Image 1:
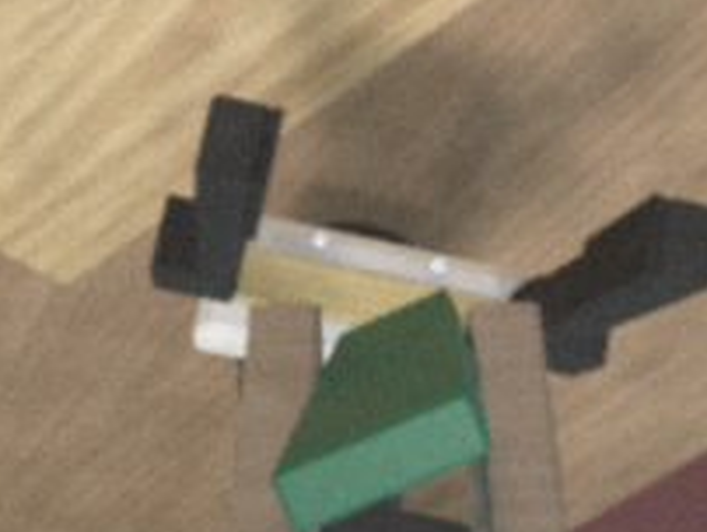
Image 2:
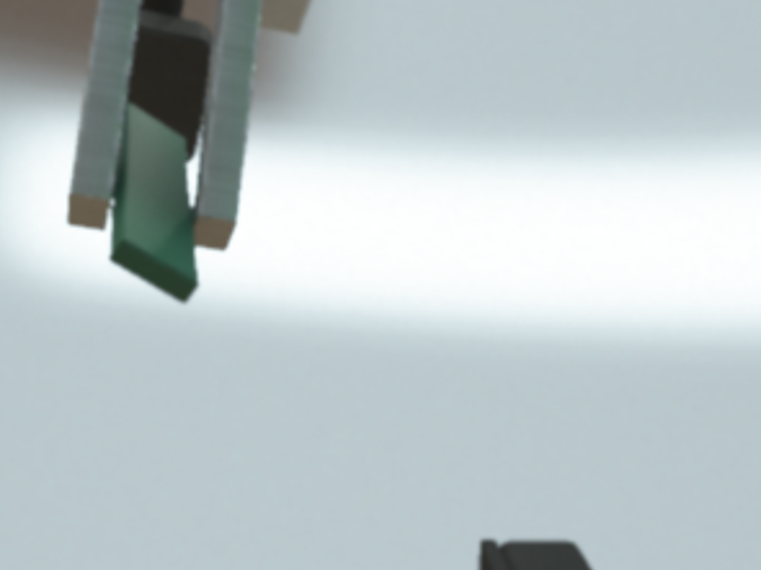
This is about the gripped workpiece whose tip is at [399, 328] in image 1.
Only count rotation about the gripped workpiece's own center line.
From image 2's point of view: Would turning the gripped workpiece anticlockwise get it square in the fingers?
Yes
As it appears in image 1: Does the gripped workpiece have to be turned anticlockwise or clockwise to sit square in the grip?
Clockwise
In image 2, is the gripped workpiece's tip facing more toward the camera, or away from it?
Toward
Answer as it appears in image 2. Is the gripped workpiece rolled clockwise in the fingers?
Yes
